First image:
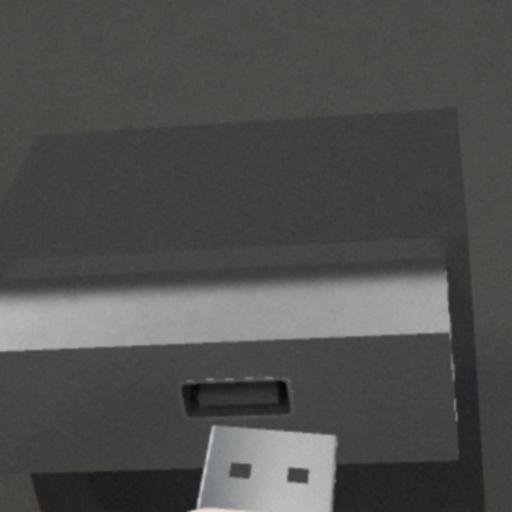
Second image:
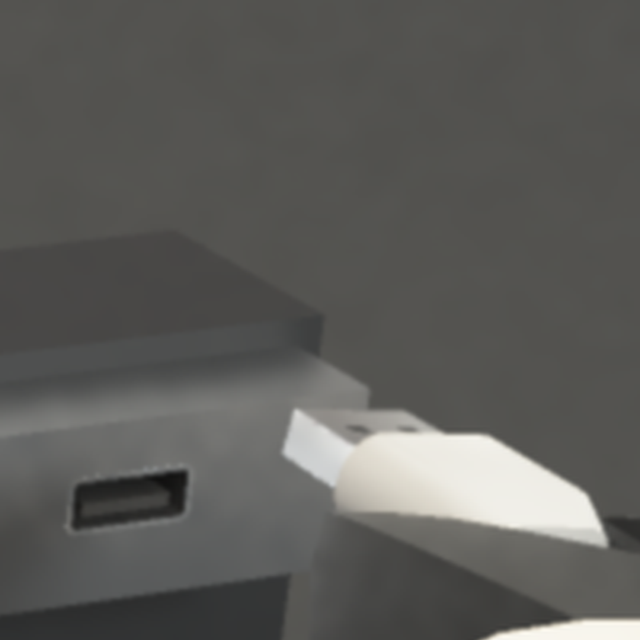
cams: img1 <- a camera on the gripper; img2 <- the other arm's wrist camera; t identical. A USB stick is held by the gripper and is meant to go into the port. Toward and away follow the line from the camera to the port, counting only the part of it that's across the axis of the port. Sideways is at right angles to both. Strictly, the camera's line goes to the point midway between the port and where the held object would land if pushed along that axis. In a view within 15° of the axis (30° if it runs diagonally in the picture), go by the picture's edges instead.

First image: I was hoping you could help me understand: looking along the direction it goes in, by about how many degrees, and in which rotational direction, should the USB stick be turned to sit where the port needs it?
9° counterclockwise
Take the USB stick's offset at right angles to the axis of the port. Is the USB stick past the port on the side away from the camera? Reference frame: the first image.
No
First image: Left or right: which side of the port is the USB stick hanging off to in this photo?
right
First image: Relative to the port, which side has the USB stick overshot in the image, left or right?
Right
